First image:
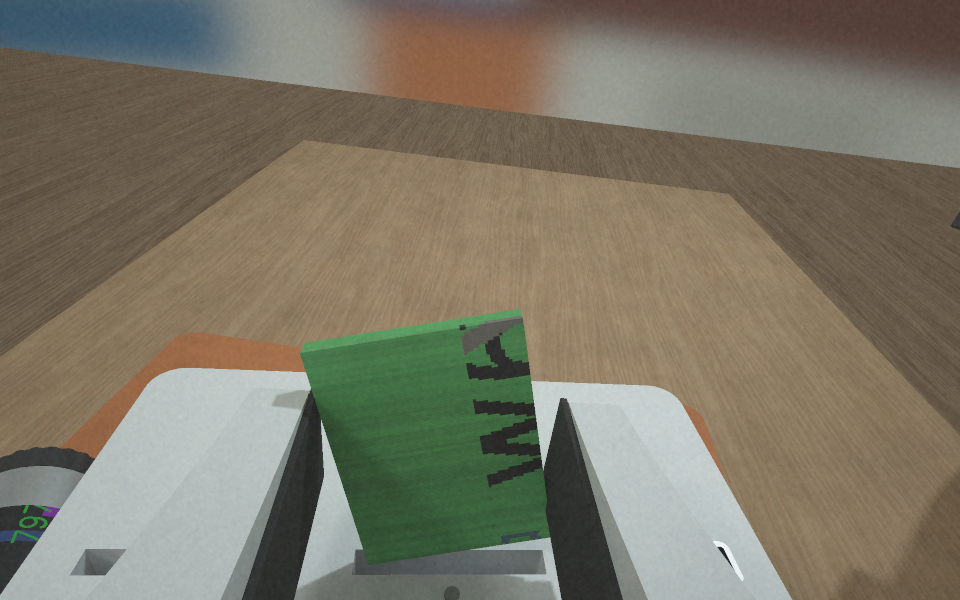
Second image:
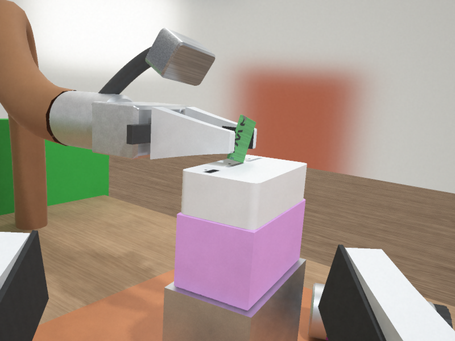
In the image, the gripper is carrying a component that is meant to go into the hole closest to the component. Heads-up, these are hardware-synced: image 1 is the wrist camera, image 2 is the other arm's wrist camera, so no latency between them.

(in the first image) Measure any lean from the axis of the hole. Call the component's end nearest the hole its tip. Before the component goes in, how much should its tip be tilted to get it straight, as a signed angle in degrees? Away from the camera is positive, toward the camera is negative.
+6°
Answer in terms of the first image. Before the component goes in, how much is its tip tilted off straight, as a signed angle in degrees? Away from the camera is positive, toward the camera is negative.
-6°
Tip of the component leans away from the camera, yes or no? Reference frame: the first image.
No
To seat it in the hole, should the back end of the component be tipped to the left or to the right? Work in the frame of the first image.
right
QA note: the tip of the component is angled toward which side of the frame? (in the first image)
Right
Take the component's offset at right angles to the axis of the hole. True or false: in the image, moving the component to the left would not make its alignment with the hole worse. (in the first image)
True
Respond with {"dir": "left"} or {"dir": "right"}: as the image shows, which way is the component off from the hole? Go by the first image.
{"dir": "right"}
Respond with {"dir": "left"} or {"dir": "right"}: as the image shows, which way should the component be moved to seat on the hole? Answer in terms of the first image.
{"dir": "left"}
